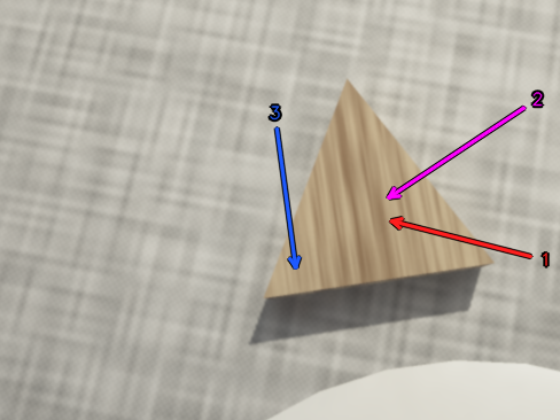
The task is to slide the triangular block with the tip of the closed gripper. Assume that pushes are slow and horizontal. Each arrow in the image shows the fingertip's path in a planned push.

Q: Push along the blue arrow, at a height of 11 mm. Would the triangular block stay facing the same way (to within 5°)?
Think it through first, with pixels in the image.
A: The push goes from [277, 128] to [295, 267].
In the image, it goes mostly down.
The center of mass is at [367, 214].
The push's line passes left of the center of mass.
Pushing down, left of the center of mass, turns it counterclockwise.
Answer: No
